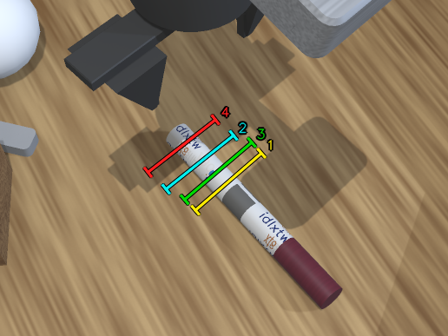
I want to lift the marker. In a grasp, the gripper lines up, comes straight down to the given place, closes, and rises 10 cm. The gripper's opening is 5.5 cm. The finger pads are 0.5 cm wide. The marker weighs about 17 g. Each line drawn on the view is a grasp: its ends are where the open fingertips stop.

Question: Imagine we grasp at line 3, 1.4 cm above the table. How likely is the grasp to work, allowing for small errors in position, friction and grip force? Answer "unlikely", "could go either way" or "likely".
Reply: unlikely
